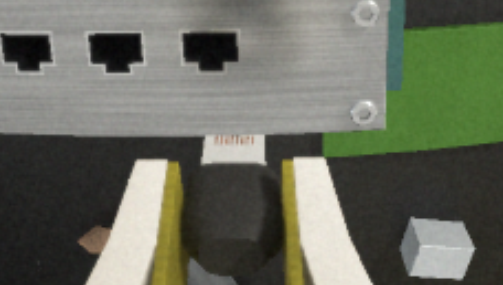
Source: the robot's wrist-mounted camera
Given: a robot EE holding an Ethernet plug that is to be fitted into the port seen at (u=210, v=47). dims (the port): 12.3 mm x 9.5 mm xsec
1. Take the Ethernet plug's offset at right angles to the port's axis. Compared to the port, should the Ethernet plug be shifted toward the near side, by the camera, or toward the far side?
Toward the near side, 12 mm.

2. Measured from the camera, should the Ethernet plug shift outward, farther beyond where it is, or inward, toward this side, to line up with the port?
Inward

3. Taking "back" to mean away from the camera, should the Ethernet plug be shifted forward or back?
forward

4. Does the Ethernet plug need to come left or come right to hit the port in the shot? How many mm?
Left, 7 mm

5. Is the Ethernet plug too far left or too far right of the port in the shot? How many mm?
Right, 7 mm
